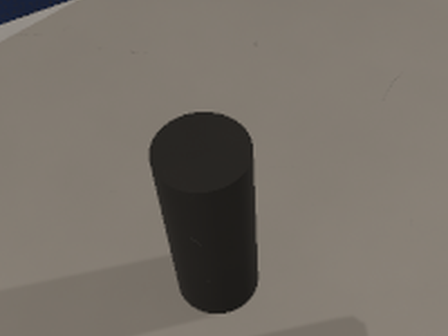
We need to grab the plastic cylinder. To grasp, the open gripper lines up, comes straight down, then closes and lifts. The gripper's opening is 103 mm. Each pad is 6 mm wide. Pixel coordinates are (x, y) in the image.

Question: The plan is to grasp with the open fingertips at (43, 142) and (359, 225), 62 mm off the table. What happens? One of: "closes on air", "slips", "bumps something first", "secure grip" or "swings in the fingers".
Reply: secure grip
